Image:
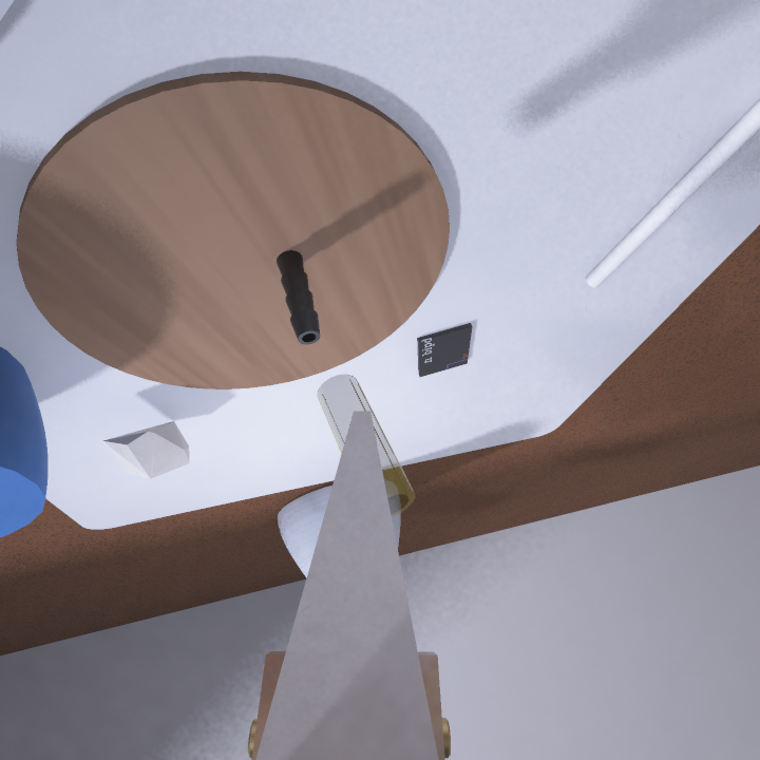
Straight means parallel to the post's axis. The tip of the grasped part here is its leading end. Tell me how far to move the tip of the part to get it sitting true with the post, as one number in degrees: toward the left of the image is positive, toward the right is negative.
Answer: -8°
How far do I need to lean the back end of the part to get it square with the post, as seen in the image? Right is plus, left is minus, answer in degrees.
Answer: -8°
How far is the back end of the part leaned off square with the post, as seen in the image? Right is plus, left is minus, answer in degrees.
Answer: 8°
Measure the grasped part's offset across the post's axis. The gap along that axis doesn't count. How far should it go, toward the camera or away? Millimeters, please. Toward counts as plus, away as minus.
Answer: +2.2 mm
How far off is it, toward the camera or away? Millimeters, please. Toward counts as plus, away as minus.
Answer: -2.2 mm
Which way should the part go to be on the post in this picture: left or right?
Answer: left
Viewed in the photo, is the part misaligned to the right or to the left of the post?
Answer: Right
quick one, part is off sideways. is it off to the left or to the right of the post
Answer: to the right
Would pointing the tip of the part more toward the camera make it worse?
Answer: No
